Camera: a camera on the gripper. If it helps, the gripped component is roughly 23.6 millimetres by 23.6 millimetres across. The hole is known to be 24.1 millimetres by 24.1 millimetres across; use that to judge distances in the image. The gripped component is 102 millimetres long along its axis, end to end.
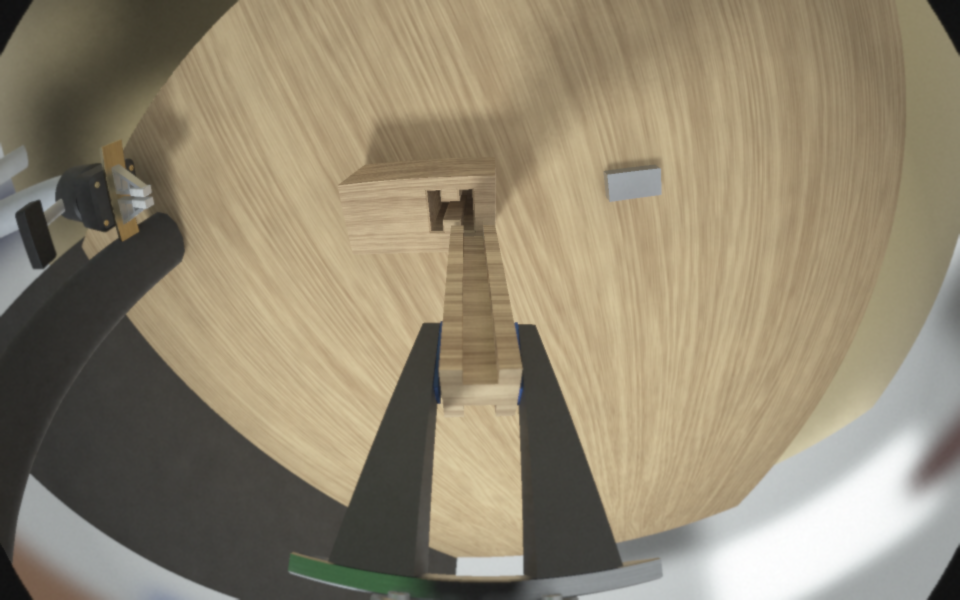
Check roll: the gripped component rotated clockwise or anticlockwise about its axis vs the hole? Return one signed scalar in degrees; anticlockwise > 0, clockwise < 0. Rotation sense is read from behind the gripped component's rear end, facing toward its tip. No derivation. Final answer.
-2
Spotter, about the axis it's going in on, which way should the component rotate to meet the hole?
Counterclockwise
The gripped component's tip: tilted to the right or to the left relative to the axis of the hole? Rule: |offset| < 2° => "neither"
left
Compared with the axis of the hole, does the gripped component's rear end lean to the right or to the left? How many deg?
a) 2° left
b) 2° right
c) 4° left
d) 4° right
d
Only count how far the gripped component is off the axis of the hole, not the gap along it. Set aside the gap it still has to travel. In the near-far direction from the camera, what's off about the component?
It's too far from the camera.
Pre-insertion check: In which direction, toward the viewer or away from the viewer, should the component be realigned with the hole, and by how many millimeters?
Toward the viewer, 15.0 mm
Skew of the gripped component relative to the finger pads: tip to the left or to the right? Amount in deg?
left, 3°
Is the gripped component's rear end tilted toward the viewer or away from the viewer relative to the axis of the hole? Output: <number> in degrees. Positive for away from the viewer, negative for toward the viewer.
-2
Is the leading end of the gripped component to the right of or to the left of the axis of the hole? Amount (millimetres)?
right, 15.8 mm
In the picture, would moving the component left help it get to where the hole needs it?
Yes
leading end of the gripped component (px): (473, 244)
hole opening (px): (450, 211)
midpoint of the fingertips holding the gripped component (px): (479, 331)
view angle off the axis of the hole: 23°
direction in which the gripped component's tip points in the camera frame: [-0.04, -0.58, 0.81]
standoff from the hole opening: 4.3 mm
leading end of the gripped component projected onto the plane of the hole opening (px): (473, 241)
